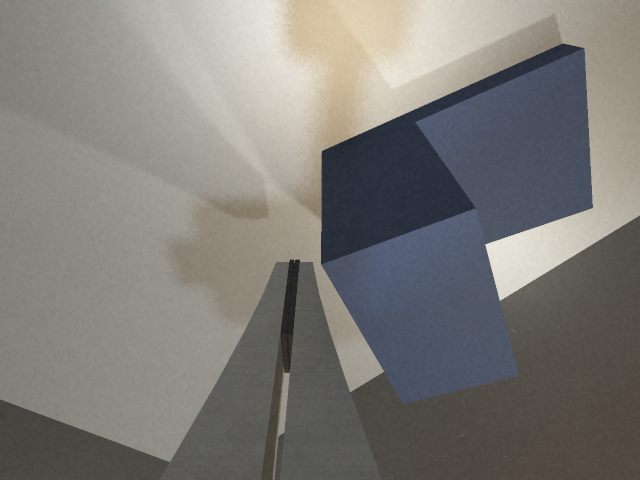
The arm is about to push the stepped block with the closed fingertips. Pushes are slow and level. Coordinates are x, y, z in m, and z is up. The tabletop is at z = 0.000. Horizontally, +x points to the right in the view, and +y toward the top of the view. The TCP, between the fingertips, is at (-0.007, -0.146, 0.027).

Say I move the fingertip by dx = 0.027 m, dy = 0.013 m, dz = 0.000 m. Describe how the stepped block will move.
It slides along with almost no turn.
